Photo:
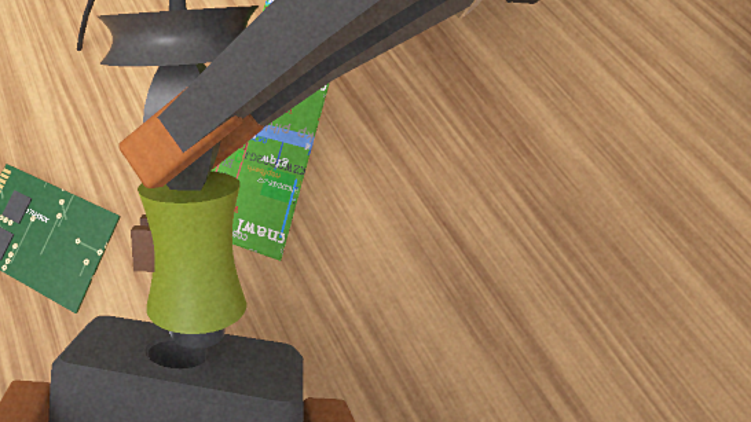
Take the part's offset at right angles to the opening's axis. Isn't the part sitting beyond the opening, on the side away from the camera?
Yes
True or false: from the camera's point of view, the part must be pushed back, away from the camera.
False
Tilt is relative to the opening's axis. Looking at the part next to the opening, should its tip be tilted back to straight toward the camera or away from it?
Its tip should be tilted back toward the camera.
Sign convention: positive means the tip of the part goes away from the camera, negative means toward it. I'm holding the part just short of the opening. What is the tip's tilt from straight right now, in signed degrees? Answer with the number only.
7
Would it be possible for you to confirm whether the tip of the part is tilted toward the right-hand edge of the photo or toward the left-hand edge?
It is tilted toward the right-hand edge.
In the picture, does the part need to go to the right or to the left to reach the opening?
It needs to go to the left.
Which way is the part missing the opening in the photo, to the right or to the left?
It's missing it to the right.
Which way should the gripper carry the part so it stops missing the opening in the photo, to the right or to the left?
It should carry it to the left.
